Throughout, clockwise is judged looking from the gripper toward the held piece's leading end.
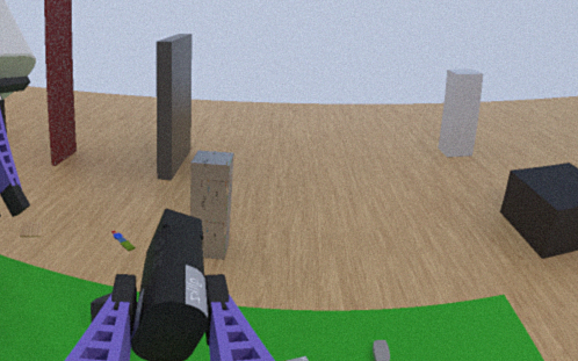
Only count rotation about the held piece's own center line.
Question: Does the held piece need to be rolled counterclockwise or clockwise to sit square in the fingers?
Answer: counterclockwise

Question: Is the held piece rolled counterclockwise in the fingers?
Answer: no
